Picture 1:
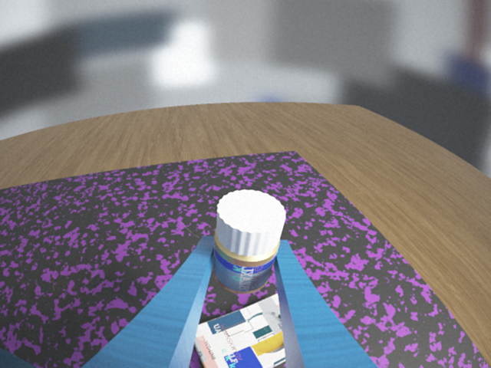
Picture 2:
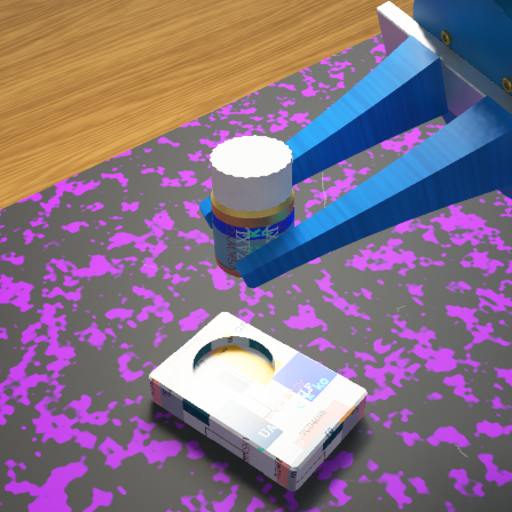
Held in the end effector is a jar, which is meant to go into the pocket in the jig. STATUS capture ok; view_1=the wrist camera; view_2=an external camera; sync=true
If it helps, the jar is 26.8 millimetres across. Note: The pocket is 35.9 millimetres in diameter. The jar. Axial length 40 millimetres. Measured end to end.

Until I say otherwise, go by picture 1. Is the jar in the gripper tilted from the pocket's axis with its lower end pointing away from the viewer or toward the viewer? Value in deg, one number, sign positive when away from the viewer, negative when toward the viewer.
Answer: -1
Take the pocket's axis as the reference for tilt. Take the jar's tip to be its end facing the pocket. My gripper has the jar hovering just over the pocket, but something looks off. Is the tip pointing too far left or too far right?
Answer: Too far left.
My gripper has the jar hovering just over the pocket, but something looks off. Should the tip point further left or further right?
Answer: Further right.
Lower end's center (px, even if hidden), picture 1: [241, 272]
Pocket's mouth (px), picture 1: [268, 331]
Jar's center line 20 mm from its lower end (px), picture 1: [245, 245]
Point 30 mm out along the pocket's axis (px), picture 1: [273, 315]
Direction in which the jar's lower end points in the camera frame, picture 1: [-0.11, 0.84, 0.52]
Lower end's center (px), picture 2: [254, 259]
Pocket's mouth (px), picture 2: [233, 365]
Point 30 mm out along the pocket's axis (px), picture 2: [232, 316]
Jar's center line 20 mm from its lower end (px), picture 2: [252, 210]
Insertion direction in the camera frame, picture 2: [0.02, 0.68, 0.73]
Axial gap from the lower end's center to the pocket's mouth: 77 mm
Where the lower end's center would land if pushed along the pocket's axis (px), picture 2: [253, 401]
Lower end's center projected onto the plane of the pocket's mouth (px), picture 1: [238, 331]
